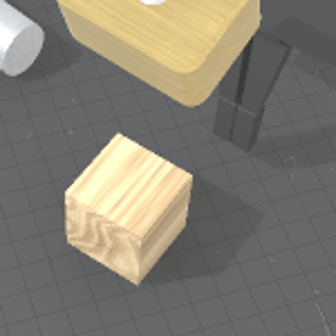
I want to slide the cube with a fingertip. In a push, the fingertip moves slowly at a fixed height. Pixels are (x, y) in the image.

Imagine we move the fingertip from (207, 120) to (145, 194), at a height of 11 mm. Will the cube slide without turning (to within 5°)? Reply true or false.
true
